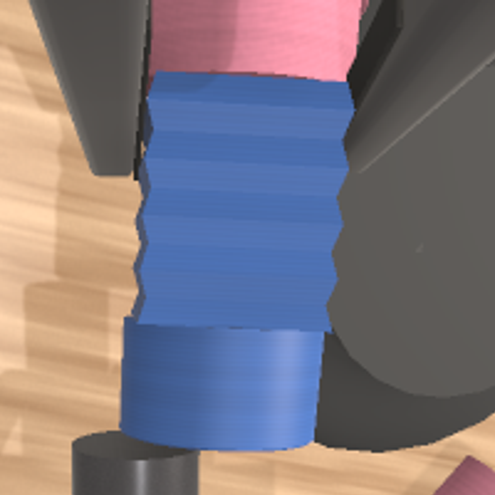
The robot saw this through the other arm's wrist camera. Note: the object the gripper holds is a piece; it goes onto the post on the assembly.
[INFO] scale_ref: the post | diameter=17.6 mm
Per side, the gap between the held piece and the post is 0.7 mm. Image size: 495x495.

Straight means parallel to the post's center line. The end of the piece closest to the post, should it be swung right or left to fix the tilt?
It should be swung right.
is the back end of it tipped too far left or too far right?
right
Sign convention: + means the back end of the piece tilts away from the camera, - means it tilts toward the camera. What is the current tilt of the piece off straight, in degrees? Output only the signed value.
+3
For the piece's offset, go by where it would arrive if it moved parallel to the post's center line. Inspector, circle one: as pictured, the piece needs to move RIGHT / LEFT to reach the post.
Left
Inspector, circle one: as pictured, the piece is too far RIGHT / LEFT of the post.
Right
